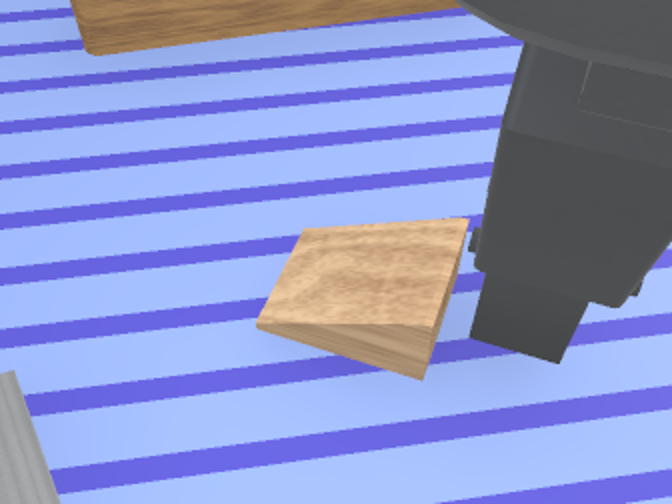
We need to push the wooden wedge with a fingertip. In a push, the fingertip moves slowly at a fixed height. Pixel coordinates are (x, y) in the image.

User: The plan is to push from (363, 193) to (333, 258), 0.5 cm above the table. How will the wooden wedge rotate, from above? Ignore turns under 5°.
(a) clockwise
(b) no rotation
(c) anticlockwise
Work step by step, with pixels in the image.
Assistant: In the image, it goes mostly down.
The center of mass is at (381, 290). Projected to the push's height, it's at (380, 298).
The push's line passes left of the center of mass.
Pushing down, left of the center of mass, turns it counterclockwise.
Answer: c
